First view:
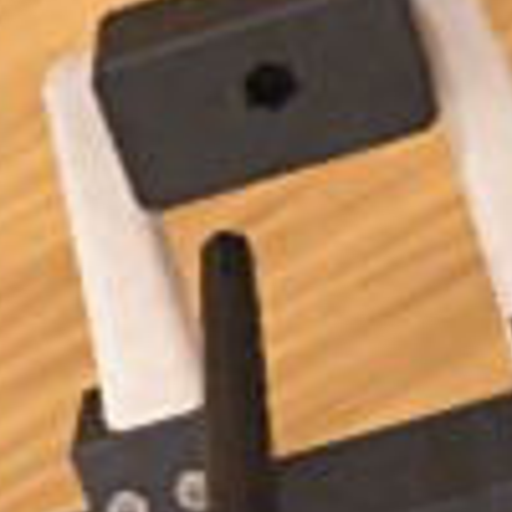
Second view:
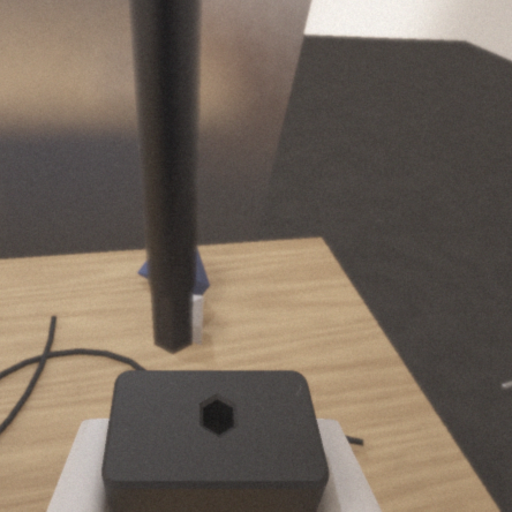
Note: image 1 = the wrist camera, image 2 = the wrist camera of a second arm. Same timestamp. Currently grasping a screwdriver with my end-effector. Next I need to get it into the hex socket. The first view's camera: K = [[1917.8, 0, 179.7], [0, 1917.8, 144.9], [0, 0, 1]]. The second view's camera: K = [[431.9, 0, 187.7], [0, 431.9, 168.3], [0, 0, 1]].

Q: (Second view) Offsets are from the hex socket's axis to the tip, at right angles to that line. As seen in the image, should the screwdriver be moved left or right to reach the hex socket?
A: Right
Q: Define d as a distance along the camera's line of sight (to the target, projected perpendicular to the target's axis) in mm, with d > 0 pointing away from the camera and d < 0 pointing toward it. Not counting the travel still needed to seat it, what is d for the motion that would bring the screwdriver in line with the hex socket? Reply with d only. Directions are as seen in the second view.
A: 4
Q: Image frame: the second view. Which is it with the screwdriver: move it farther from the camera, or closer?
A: Move it farther from the camera, 4 mm.
